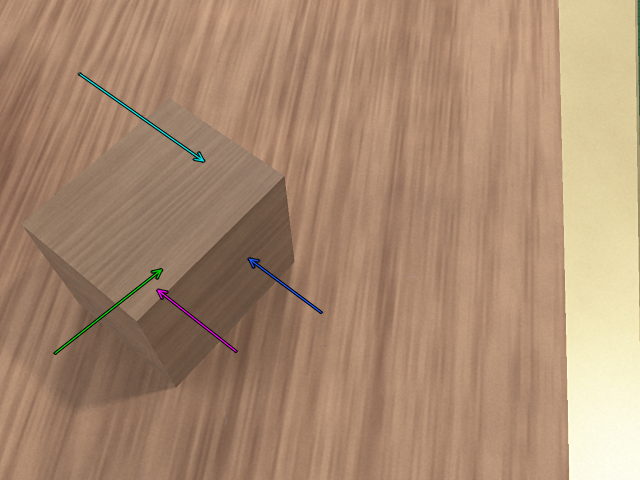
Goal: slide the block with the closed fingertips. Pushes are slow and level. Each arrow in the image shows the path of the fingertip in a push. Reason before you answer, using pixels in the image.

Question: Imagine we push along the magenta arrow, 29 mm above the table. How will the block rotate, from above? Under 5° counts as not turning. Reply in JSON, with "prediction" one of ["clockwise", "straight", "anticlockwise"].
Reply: Center of mass: (172, 245)
Path: (236, 351) to (158, 290)
Looking along the push, its line passes 17 mm left of the center of mass.
Pushing on the left turns it clockwise.
Answer: {"prediction": "clockwise"}
